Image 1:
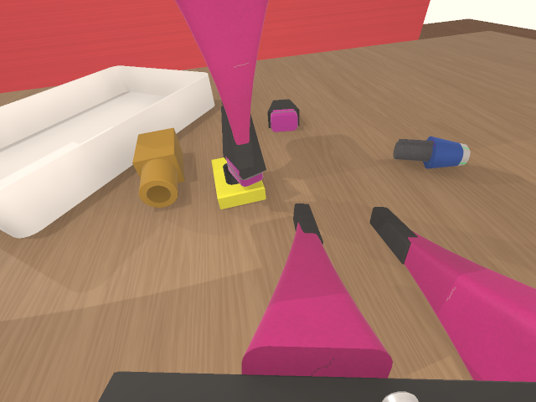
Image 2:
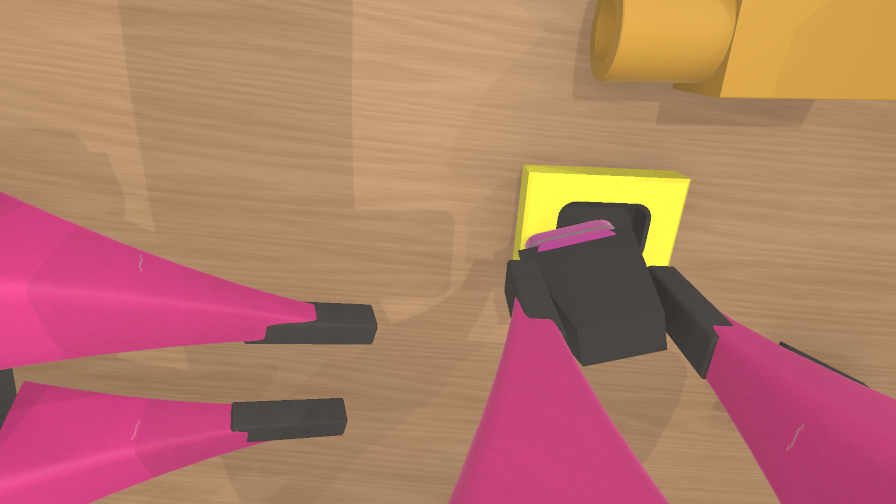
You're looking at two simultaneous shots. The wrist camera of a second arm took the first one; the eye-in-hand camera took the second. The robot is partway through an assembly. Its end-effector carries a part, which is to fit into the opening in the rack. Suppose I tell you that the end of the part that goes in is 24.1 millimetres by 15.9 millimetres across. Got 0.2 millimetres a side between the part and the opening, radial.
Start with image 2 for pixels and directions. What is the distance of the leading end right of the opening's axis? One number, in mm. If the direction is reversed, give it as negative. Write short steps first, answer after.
Leading end at (569, 251), opening at (601, 233)
Gap along the axis ≈ 3.4 mm
Pushed straight in, it lands at (566, 246)
Its miss has a component of 33.3 px left
Scale that way ≈ 3.52 px/mm
Offset = 33.3 / 3.52 = 9.5 mm
Answer: -9.5
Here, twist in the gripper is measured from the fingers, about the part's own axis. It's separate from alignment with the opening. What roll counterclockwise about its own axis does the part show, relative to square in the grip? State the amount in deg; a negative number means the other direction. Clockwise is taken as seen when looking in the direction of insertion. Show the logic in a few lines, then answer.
Across its leading end, its midline runs from (529, 260) to (611, 242)
Square in the fingers, that would run from (528, 249) to (610, 253)
So it's rolled about 17° counterclockwise
Answer: 17
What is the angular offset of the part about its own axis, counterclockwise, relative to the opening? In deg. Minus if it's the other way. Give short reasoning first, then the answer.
Across its leading end, its midline runs from (529, 260) to (611, 242)
Matched to the opening, that would run from (528, 249) to (610, 253)
So it's rolled about 17° counterclockwise
Answer: 17
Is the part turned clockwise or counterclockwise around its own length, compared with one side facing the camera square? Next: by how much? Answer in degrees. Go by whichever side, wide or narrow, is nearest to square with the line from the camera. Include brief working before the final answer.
Across its leading end, its midline runs from (529, 260) to (611, 242)
Square to the camera, that would run from (533, 272) to (607, 230)
So it's rolled about 19° clockwise
Answer: 19° clockwise
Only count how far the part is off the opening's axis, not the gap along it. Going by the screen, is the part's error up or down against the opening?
The error is down on the screen.
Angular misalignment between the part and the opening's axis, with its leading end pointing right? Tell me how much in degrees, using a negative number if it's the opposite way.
1
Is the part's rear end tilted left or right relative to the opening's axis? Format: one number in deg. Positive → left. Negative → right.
1
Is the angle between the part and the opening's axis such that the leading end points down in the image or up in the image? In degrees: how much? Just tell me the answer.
0°
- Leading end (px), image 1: (245, 174)
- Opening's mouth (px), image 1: (237, 171)
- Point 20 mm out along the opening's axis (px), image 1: (232, 146)
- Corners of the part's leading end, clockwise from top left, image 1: (227, 169), (247, 161), (264, 178), (243, 188)
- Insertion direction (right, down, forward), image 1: [0.07, 0.72, 0.69]
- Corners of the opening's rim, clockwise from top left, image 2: (562, 203), (650, 207), (638, 260), (554, 257)
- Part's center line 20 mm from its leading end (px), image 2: (589, 284)
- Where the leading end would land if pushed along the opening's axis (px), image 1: (246, 178)
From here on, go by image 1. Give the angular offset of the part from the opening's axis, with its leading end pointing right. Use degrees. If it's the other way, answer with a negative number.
0
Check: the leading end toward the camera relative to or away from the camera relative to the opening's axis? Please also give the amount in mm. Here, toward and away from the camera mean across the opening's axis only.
8.9 mm toward
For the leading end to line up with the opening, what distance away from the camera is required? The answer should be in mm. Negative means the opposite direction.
8.9
